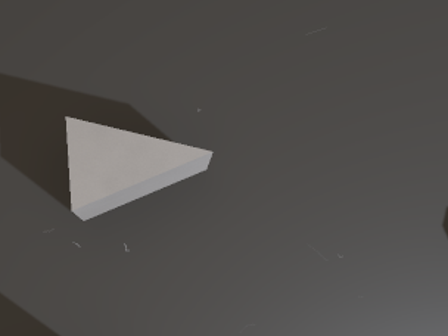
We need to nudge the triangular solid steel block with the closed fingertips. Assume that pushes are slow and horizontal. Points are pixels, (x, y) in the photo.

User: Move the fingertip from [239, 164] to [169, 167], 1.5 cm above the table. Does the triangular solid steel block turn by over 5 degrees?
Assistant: No.
